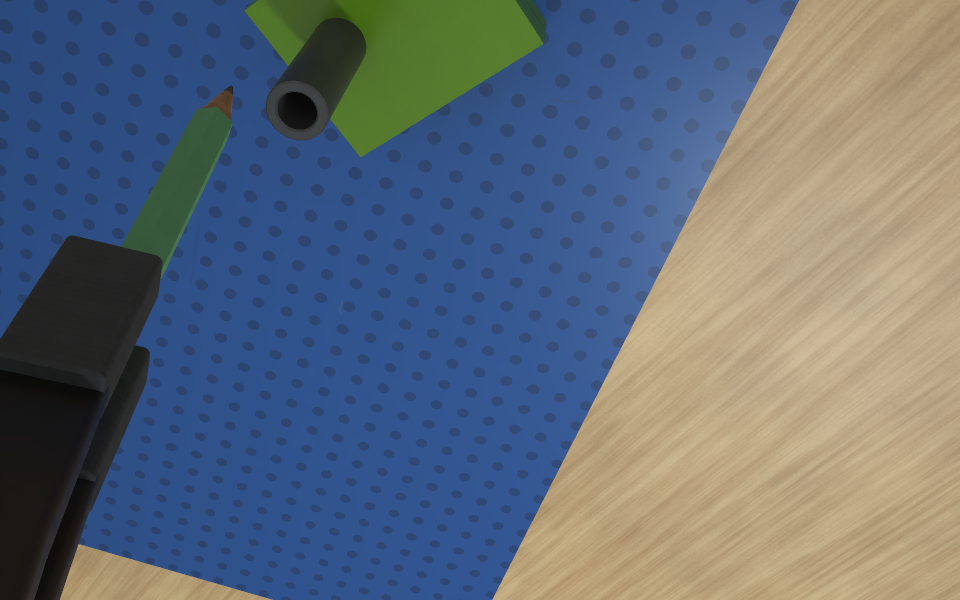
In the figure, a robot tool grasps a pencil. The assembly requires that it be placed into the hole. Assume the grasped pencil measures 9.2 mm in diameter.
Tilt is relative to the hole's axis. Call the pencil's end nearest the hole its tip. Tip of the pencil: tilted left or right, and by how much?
Left by 2.3°
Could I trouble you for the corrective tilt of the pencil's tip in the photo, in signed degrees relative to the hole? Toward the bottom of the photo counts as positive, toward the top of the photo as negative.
+6.8°
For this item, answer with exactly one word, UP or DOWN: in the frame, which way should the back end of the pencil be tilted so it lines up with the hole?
UP
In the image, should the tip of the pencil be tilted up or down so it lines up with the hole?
down
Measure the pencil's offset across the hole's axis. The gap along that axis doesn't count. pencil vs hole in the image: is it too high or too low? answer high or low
high
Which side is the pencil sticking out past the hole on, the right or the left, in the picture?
left
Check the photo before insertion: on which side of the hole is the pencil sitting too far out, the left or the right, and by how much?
The left, 11 mm
